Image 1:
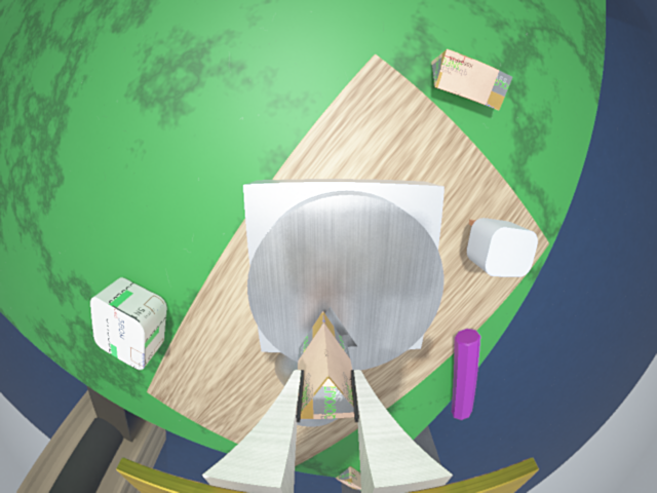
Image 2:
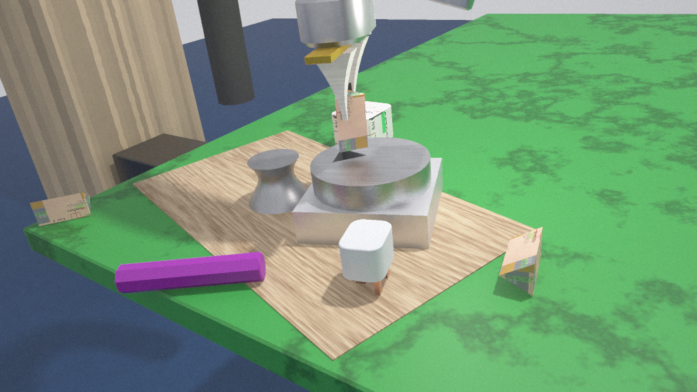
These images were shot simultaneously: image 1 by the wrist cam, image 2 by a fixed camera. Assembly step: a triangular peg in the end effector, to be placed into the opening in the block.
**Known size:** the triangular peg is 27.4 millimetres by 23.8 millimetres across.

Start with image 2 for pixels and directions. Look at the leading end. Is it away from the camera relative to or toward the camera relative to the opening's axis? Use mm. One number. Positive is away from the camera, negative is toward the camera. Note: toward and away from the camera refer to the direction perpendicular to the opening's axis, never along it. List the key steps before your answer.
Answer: Image 2: leading end at (351, 146), opening at (346, 155)
Image 1: leading end at (323, 335), opening at (330, 334)
Let g be the gap along the axis, d the offset away from image 2's camera, and s the offset to the right in image 2
s ≈ 5.3 mm
In image 2 it looks 7.6 mm out along the axis: 0.92 g + 0.38 d = 7.6
In image 1 it looks -3.7 mm across the axis (right is positive): -0.97 d - 0.26 s = -3.7
Solving: g = 7.3 mm, d = 2.4 mm
Answer: 2.4
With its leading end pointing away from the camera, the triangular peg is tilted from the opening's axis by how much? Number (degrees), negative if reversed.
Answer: 3
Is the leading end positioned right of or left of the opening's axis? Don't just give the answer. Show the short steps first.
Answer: Leading end at (351, 146), opening at (346, 155)
Gap along the axis ≈ 7.2 mm
Pushed straight in, it lands at (352, 153)
Its miss has a component of 5.7 px right
Scale that way ≈ 1.07 px/mm
Offset = 5.7 / 1.07 = 5.3 mm
Answer: right
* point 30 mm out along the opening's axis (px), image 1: (331, 370)
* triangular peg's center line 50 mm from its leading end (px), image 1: (328, 403)
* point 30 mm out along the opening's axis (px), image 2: (343, 125)
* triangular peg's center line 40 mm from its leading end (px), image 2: (348, 106)
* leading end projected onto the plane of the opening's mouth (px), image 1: (323, 328)
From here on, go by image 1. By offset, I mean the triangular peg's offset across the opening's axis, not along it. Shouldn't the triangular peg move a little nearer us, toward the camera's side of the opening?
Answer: No
